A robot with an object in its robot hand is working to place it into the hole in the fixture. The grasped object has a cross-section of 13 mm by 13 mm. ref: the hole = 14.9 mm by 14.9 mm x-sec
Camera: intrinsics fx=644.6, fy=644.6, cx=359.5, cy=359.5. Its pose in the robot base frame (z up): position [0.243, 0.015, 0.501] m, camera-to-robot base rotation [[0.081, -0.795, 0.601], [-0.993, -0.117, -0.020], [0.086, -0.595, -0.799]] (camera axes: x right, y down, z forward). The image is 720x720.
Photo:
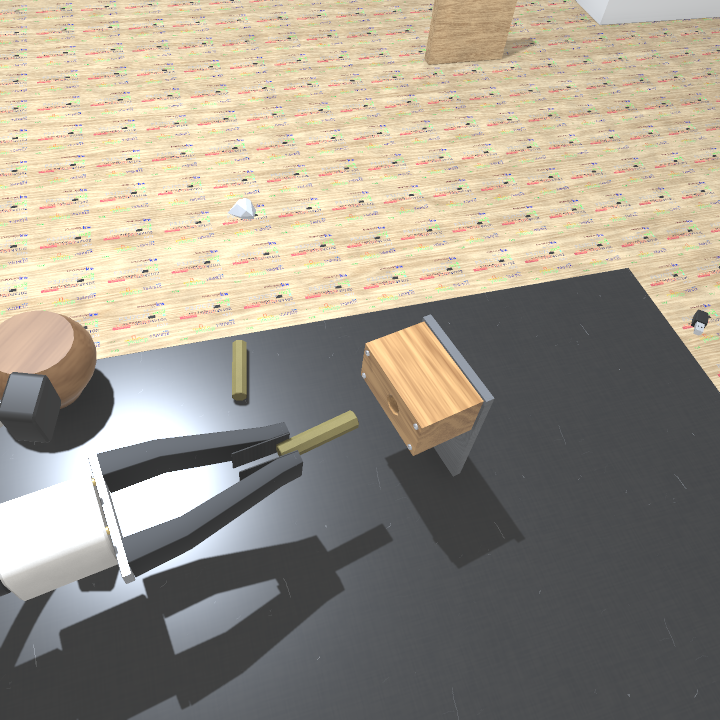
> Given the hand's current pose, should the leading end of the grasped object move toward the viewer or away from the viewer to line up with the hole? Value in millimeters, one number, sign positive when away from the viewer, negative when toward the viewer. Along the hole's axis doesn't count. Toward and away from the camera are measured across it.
-0.8

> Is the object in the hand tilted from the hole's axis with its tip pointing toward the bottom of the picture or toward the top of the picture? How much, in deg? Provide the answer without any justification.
up, 2°

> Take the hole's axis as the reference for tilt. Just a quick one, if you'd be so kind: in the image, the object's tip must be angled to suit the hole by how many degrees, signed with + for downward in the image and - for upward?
+2°

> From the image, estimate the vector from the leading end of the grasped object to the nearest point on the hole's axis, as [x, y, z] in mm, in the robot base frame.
[-1.3, -0.8, 0.2]

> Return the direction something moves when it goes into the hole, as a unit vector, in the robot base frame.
[0.54, -0.84, 0.00]

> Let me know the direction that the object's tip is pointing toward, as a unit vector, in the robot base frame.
[0.58, -0.82, 0.02]

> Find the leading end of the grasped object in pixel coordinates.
[354, 418]

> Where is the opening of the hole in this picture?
[392, 404]

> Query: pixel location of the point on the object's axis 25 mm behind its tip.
[324, 432]

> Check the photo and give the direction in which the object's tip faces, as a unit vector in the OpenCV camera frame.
[0.86, -0.38, 0.34]

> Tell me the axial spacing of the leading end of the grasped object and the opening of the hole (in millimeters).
31.7 mm

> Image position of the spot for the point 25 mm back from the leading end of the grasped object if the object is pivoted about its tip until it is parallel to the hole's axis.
[324, 431]

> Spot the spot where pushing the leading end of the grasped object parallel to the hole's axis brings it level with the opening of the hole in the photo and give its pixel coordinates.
[391, 403]

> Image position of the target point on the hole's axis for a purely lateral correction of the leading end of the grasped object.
[355, 420]
